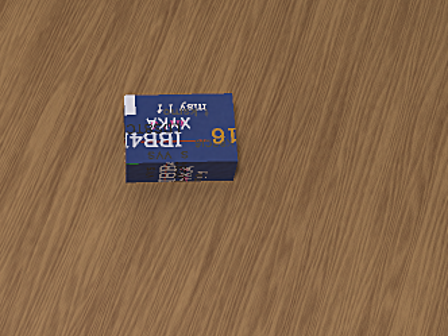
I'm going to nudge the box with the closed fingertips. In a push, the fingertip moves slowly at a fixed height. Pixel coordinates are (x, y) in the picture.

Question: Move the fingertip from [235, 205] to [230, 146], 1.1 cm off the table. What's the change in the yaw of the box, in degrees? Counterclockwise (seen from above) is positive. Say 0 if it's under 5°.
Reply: 41

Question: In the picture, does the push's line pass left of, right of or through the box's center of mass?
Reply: Right of it

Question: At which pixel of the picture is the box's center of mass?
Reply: [178, 138]

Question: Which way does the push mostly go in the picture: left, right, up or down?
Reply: up
